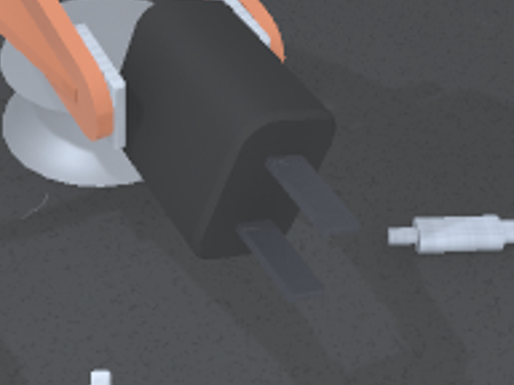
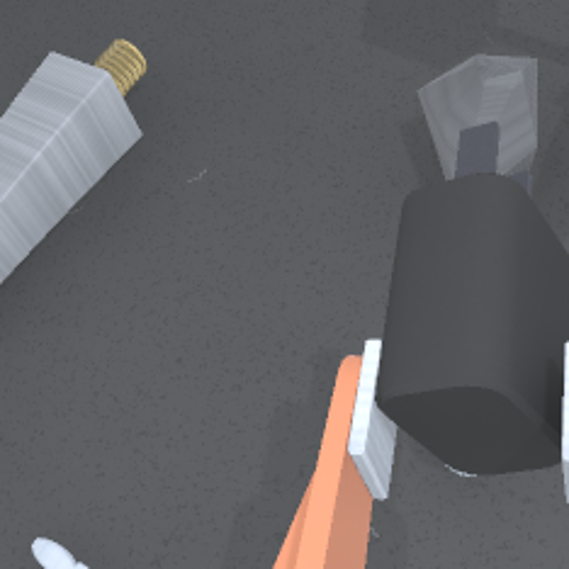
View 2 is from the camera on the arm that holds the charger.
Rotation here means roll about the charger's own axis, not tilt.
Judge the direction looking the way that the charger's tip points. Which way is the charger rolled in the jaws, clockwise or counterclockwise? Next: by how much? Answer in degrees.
19 degrees counterclockwise
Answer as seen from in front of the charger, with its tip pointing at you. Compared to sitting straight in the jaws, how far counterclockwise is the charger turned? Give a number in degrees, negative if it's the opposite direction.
-19
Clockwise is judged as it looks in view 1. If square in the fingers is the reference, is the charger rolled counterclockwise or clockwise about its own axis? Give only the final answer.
Clockwise
